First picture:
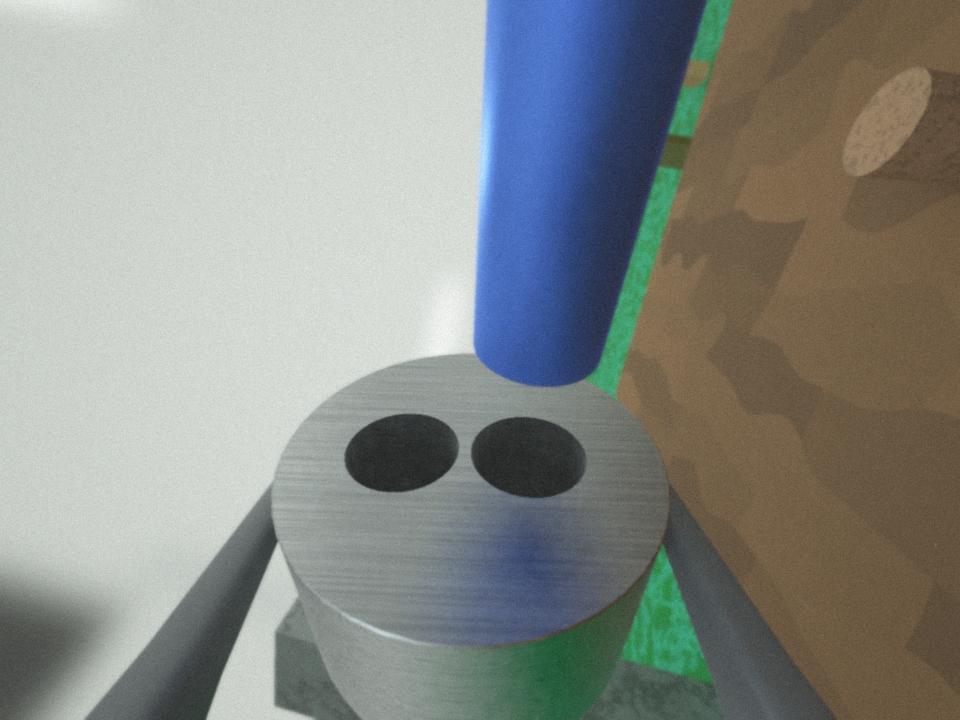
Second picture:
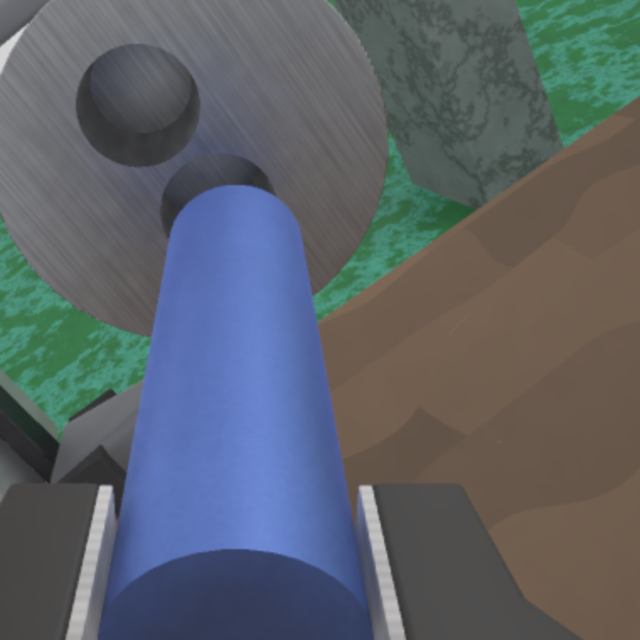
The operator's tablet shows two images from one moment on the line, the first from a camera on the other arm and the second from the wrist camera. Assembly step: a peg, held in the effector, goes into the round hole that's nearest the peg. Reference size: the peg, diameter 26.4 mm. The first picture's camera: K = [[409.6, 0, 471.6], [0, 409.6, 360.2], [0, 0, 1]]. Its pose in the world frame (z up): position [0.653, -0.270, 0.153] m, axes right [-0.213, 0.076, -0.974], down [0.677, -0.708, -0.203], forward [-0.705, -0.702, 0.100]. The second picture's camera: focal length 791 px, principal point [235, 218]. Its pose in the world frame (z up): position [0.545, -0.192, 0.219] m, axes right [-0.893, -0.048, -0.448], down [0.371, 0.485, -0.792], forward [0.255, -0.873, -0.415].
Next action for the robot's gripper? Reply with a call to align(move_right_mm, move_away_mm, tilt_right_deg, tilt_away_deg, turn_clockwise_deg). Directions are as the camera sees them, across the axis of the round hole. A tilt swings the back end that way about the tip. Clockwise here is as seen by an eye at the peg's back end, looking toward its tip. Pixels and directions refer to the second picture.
align(-1.2, 0.6, 7, -5, 0)
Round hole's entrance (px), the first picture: [527, 452]
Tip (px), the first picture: [536, 343]
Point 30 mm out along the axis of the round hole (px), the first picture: [538, 342]
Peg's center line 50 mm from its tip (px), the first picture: [586, 36]
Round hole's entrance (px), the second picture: [219, 210]
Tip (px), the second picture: [235, 246]
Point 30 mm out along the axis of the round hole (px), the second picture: [231, 252]
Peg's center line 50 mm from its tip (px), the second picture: [235, 400]
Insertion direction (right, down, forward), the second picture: [-0.10, -0.29, 0.95]
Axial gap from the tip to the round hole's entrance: 29 mm
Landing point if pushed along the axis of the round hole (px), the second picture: [223, 207]
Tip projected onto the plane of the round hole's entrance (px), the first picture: [527, 448]
